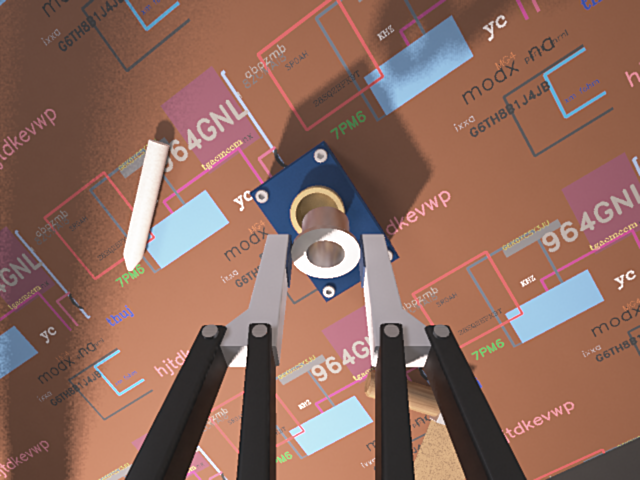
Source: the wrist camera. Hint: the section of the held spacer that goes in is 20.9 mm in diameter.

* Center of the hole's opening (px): [317, 214]
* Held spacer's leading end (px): [325, 225]
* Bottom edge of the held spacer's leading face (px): [325, 242]
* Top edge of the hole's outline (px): [317, 192]
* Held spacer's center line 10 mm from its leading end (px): [325, 240]
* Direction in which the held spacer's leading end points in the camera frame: [0.00, -0.67, 0.74]
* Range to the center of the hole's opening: 18.2 cm
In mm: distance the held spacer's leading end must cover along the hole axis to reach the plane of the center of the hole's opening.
Unclear when looking along the axis: roughly 18 to 37 mm. A side view would settle it.
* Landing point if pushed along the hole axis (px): [327, 216]
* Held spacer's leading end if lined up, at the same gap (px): [313, 222]
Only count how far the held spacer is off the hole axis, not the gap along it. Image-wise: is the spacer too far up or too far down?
Too far down
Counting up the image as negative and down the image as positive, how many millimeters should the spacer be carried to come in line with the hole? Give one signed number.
-1.2 mm
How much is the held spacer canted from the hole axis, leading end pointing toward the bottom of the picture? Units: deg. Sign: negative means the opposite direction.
-29
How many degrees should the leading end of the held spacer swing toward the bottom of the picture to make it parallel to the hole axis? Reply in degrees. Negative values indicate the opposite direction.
29
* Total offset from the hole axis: 5.4 mm
